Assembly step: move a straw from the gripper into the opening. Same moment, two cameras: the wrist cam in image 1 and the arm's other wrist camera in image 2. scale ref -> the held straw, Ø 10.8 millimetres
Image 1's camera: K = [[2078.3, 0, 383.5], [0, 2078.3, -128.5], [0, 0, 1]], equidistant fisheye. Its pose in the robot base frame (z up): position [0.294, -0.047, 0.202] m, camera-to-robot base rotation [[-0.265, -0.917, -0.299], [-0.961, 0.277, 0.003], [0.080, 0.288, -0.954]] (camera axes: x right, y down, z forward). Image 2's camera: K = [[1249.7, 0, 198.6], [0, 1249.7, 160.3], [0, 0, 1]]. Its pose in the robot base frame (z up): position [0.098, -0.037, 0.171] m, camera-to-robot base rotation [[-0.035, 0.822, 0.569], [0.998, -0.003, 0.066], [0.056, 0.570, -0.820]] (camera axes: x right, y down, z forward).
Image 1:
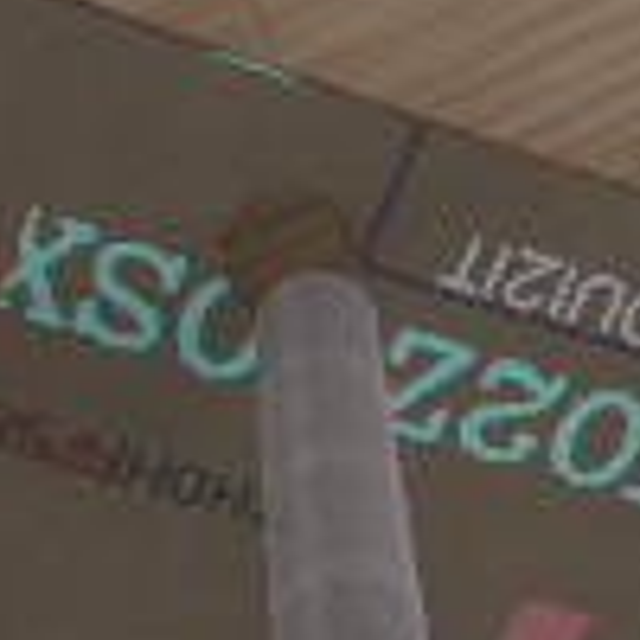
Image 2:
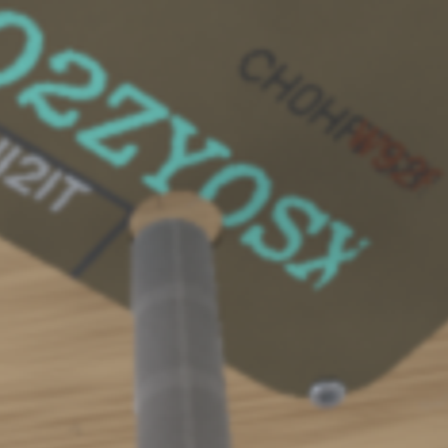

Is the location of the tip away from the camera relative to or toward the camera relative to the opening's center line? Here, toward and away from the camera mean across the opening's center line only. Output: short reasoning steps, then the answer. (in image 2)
Image 2: tip at [171, 249], opening at [176, 229]
Image 1: tip at [315, 325], opening at [289, 253]
Let g be the gap along the axis, d the offset away from image 2's camera, and s the offset to the right in image 2
s ≈ -0.8 mm
In image 2 it looks 2.7 mm out along the axis: 0.62 g + 0.79 d = 2.7
In image 1 it looks 6.7 mm out along the axis: 0.46 g - 0.85 d + 0.25 s = 6.7
Solving: g = 8.7 mm, d = -3.4 mm
So: Toward

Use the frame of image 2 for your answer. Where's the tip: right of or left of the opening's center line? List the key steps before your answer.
Tip at [171, 249], opening at [176, 229]
Gap along the axis ≈ 8.7 mm
Pushed straight in, it lands at [169, 210]
Its miss has a component of 6.0 px left
Scale that way ≈ 7.07 px/mm
Offset = 6.0 / 7.07 = 0.8 mm
So: Left
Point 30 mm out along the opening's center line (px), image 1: [304, 424]
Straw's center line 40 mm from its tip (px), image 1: [343, 590]
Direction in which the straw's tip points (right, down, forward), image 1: [-0.08, -0.29, 0.95]
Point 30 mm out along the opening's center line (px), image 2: [186, 379]
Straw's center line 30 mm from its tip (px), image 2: [181, 413]
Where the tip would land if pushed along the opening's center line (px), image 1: [310, 280]
